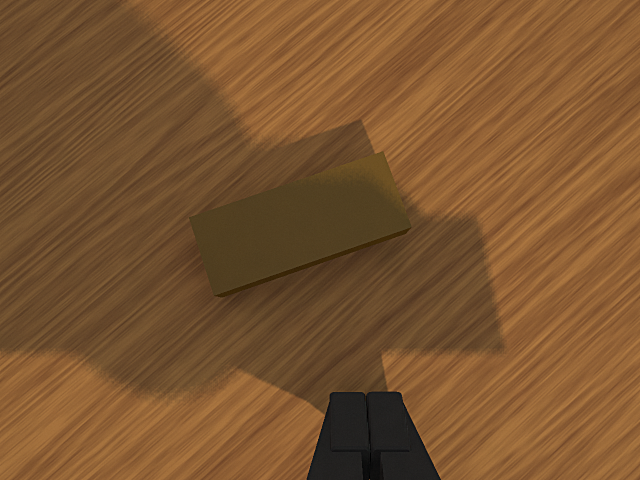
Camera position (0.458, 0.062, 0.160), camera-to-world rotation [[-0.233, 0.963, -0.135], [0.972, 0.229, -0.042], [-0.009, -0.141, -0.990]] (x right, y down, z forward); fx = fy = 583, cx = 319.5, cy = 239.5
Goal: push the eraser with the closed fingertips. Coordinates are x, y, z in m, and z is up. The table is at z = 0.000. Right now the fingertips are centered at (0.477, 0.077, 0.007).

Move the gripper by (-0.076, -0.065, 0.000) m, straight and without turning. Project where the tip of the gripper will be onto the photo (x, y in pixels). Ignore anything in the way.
(196, 76)

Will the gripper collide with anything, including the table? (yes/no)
yes
